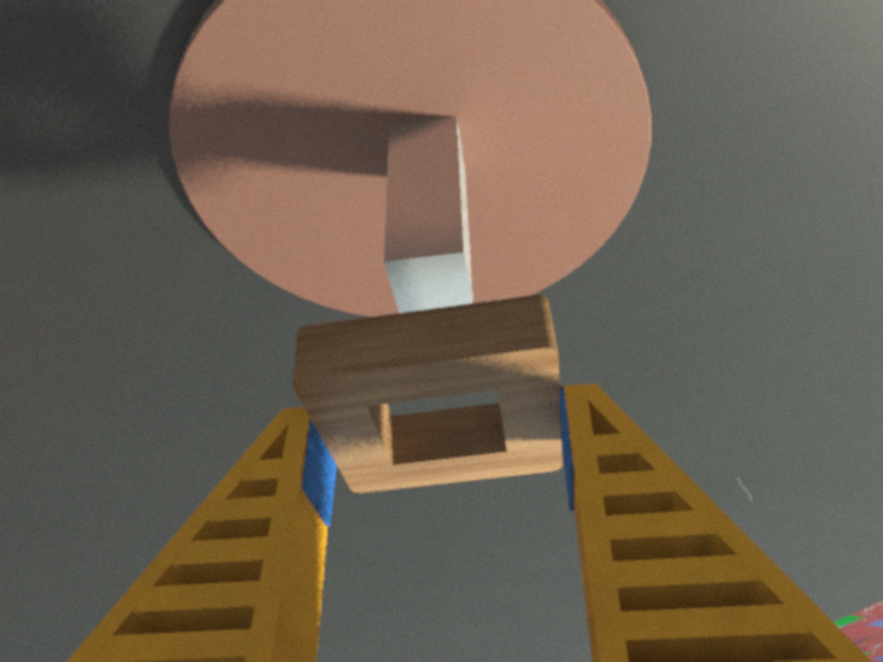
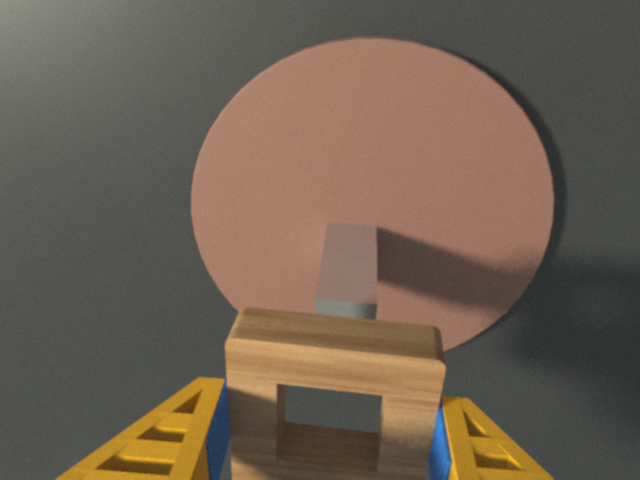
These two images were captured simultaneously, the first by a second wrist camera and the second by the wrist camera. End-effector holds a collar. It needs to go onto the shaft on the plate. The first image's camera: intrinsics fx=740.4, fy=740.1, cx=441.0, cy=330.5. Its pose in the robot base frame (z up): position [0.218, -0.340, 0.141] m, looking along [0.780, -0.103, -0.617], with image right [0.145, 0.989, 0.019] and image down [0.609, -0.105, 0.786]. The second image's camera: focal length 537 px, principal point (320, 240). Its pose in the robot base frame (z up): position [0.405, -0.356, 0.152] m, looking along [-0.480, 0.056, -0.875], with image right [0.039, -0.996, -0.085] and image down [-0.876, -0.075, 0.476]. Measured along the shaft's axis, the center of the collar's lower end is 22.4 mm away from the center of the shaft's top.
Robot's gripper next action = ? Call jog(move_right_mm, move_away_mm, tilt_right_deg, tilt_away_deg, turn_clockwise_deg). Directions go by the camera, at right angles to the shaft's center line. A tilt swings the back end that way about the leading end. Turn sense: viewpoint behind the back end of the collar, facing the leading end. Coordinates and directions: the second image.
jog(1.2, -0.1, 2, 1, 0)
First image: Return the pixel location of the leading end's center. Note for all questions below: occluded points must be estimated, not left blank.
(438, 379)
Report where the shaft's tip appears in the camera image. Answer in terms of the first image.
(430, 283)
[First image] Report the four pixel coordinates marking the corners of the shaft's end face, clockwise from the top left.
(383, 261), (463, 252), (473, 304), (399, 312)
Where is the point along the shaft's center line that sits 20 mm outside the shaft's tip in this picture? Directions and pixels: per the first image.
(431, 368)
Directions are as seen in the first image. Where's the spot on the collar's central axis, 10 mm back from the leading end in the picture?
(441, 429)
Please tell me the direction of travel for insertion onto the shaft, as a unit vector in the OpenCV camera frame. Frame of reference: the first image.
[-0.02, -0.79, 0.62]
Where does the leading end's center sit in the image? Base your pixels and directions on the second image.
(333, 392)
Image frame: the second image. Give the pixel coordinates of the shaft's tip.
(344, 326)
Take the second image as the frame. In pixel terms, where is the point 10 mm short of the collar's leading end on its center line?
(328, 428)
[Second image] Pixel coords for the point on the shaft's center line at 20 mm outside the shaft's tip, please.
(340, 384)
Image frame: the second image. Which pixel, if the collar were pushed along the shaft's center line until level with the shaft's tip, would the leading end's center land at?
(339, 326)
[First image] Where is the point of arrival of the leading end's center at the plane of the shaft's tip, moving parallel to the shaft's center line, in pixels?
(436, 282)
